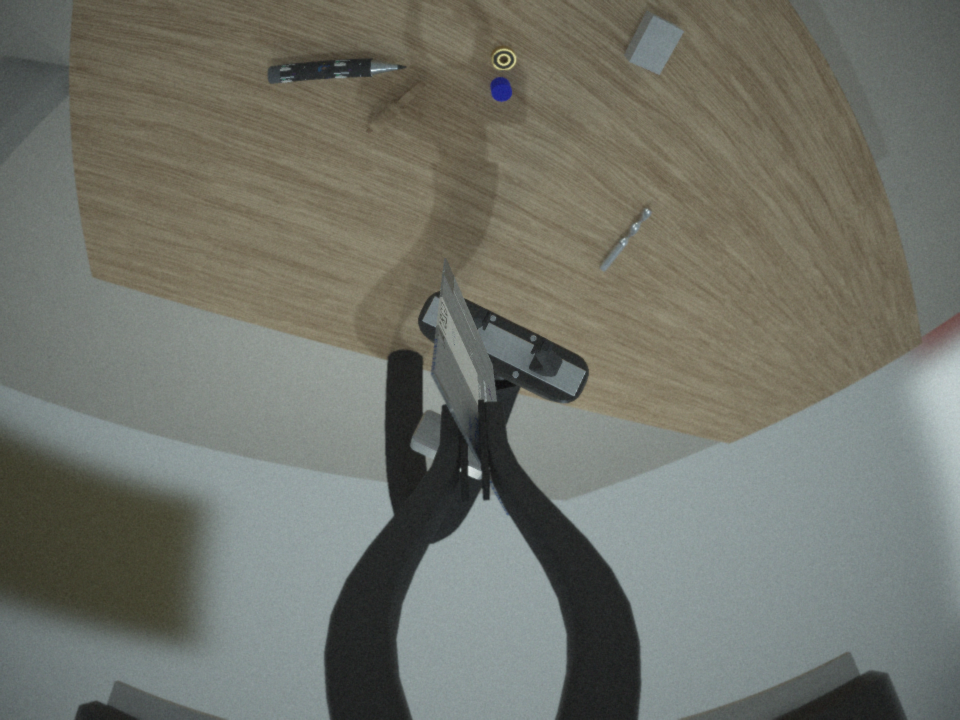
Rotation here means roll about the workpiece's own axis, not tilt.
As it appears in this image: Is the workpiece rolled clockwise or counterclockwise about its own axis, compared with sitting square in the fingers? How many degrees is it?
counterclockwise, 20°
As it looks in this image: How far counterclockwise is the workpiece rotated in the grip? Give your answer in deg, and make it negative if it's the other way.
20
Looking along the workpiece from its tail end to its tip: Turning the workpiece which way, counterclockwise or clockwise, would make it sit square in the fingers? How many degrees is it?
clockwise, 20°
